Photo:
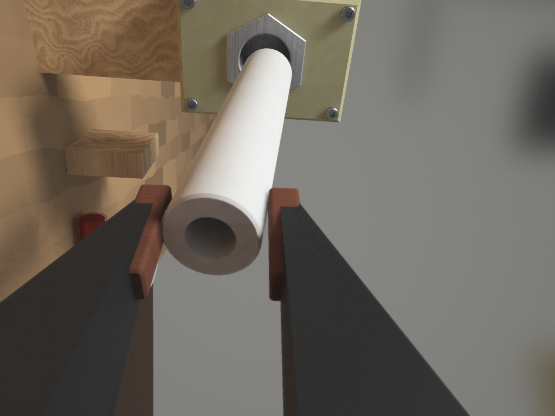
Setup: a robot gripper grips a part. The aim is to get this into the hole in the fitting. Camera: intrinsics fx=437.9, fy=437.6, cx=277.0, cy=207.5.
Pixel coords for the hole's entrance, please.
x=265, y=61
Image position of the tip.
x=267, y=73
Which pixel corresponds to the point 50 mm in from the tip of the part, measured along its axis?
x=253, y=113
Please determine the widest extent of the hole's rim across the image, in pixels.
51 px
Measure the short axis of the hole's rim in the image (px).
50 px
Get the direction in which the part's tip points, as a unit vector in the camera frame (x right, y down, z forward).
[0.08, -0.54, 0.84]
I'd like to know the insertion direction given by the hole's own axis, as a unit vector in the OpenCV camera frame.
[-0.03, -0.57, 0.82]
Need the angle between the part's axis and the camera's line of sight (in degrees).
17°
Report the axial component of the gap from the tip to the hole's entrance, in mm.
8.2 mm
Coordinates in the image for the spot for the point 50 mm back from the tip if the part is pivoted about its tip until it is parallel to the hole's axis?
x=268, y=118
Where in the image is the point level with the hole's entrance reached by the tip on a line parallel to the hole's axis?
x=267, y=68
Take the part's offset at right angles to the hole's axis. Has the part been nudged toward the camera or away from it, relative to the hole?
Away from it
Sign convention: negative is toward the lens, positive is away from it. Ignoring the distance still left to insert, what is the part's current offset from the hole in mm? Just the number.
3.2
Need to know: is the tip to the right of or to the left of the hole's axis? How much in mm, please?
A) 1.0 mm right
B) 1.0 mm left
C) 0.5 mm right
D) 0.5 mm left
A
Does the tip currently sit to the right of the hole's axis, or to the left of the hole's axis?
Right
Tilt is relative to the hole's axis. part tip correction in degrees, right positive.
-6
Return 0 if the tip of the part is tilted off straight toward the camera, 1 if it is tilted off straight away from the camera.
1
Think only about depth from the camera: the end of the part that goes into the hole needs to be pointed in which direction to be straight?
Toward the camera
